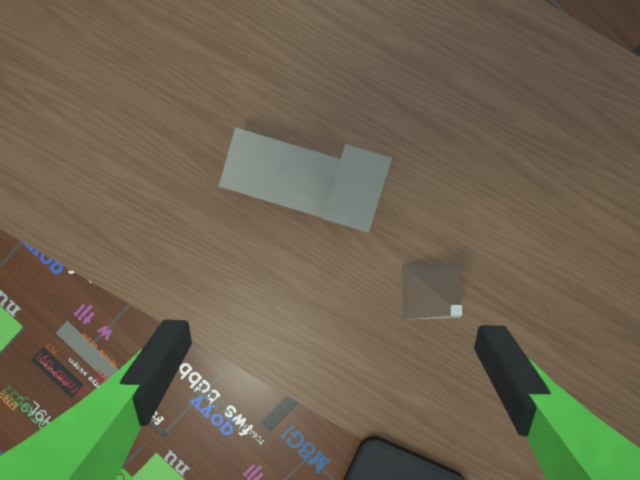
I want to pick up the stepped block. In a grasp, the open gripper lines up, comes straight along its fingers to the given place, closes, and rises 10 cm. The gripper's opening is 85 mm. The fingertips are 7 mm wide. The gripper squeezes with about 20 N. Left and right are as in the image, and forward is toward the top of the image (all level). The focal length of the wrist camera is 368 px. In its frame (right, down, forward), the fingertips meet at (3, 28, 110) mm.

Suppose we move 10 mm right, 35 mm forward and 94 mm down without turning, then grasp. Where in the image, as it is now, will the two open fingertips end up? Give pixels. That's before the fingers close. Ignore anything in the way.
(273, 217) and (429, 218)

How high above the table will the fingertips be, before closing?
34 mm

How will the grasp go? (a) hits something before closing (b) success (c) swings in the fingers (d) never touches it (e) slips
b
